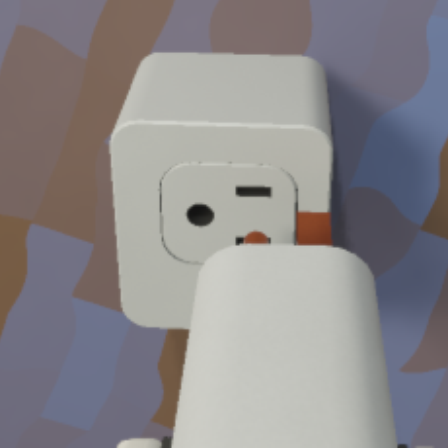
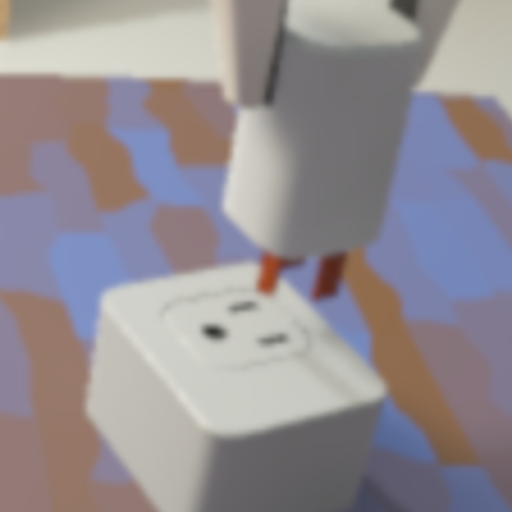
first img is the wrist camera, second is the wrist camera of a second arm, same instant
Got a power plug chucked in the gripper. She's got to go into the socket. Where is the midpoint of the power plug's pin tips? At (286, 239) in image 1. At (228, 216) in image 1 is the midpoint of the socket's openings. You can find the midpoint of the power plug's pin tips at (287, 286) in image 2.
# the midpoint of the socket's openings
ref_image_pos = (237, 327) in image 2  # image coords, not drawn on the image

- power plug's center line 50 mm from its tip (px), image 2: (332, 75)
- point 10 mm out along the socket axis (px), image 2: (245, 288)
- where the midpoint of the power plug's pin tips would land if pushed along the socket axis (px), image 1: (286, 214)

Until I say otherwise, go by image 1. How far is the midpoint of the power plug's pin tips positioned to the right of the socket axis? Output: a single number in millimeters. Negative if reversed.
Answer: +11.8

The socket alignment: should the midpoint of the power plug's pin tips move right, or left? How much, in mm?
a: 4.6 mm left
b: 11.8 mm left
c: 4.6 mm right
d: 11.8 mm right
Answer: b

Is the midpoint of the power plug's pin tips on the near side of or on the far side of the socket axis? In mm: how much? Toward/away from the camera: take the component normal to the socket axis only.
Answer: near side, 1.3 mm

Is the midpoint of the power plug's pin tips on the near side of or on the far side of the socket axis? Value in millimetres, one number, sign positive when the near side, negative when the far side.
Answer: +1.3
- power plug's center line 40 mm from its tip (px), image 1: (284, 424)
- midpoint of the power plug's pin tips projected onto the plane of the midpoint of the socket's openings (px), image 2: (281, 315)
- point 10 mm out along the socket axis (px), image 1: (224, 249)
